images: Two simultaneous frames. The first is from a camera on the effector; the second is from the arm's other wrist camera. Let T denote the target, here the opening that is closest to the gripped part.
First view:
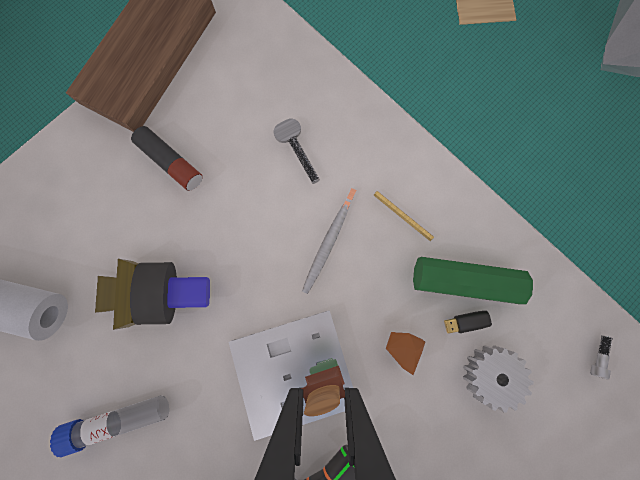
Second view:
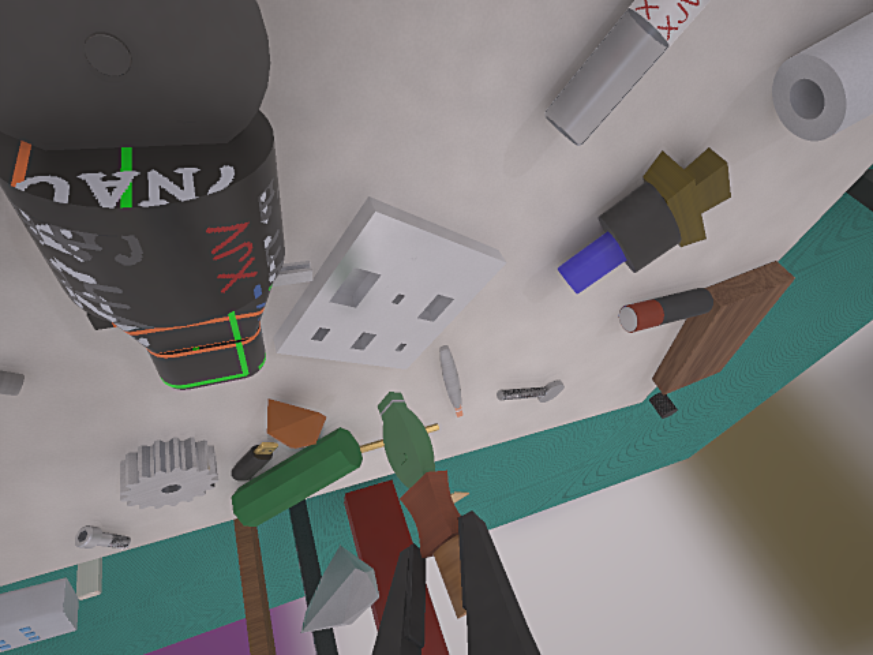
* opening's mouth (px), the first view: (324, 365)
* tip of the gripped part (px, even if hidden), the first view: (326, 364)
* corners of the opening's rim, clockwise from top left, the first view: (315, 362), (330, 357), (333, 368), (318, 372)
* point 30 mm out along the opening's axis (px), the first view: (325, 376)
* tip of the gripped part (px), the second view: (389, 398)
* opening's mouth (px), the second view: (363, 341)
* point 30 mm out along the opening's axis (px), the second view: (387, 410)
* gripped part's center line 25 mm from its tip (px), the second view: (414, 462)
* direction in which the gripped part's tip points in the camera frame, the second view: [-0.38, -0.73, 0.57]
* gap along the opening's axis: 23.8 mm
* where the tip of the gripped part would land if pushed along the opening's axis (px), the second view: (370, 346)
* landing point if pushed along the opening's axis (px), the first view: (325, 357)

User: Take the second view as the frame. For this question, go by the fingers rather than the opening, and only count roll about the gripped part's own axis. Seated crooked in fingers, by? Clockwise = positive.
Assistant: -18°

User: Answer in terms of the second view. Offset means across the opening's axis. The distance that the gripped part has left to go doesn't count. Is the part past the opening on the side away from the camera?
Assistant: Yes

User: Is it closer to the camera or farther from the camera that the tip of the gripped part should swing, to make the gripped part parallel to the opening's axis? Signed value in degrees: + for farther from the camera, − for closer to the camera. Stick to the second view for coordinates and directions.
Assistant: -2

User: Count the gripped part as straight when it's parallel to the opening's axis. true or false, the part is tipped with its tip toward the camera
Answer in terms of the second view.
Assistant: false

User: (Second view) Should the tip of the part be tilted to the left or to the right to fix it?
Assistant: The tip should be tilted to the right.

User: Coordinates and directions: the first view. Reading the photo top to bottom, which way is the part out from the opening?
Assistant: Toward the top

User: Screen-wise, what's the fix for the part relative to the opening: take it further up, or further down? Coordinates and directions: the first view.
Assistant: Take it further down on the screen.
